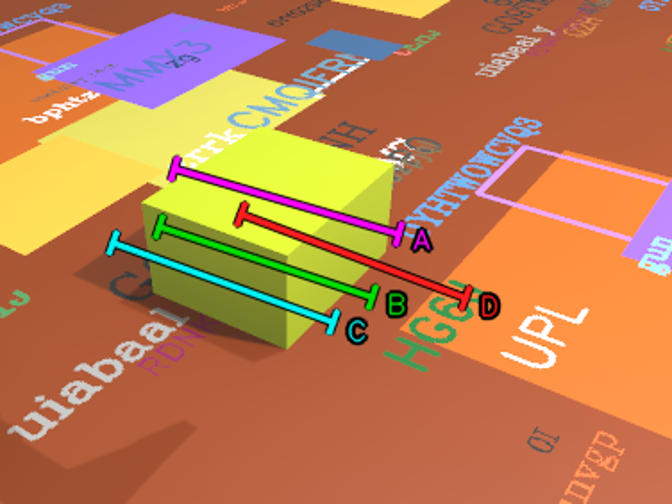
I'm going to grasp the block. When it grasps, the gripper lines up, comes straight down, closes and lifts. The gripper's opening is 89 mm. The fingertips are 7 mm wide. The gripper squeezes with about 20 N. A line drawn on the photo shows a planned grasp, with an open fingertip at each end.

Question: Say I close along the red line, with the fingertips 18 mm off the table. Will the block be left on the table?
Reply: Yes.
